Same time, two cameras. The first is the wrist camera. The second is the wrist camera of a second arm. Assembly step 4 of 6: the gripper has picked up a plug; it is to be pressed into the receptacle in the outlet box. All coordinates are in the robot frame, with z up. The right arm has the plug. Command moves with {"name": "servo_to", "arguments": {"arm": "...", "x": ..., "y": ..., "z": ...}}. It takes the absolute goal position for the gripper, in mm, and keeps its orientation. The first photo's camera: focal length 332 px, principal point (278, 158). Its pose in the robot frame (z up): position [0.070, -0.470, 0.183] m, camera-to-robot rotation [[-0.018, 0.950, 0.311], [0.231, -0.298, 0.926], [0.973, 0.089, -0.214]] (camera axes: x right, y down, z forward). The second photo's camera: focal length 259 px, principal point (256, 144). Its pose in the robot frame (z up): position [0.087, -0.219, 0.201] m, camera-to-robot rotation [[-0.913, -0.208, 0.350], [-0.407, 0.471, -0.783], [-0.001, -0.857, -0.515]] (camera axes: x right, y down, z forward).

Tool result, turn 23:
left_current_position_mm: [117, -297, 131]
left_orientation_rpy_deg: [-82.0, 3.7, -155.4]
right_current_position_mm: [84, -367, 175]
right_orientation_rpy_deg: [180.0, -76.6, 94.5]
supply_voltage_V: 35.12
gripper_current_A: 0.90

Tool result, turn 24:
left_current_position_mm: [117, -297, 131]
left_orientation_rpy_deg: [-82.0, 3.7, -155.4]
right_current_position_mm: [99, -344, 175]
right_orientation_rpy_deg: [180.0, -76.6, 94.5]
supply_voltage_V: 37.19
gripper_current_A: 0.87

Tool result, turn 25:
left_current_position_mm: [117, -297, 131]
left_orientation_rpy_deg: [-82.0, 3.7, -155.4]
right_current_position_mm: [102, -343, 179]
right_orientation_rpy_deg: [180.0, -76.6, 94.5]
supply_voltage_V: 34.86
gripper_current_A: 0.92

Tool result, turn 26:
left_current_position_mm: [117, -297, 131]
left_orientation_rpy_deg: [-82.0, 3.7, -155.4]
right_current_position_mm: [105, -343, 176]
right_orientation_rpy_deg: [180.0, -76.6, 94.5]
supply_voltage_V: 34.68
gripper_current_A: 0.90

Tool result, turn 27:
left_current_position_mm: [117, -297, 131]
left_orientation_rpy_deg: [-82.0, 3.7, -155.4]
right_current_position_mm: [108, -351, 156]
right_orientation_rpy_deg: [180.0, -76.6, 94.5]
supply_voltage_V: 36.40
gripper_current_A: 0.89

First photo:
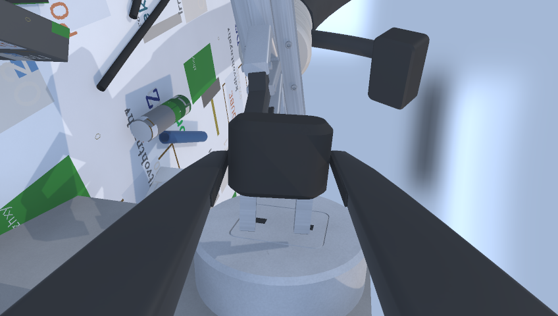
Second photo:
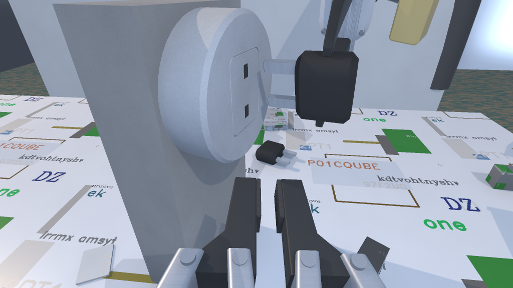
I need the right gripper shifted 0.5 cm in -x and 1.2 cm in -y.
{"name": "servo_to", "arguments": {"arm": "right", "x": 103, "y": -363, "z": 156}}

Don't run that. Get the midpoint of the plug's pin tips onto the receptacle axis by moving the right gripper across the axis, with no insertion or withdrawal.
{"name": "servo_to", "arguments": {"arm": "right", "x": 108, "y": -335, "z": 156}}
